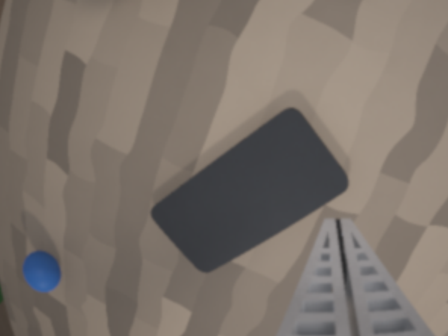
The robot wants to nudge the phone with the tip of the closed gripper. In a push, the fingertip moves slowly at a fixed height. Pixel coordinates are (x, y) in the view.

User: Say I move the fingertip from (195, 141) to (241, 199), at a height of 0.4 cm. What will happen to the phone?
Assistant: It slides along with almost no turn.
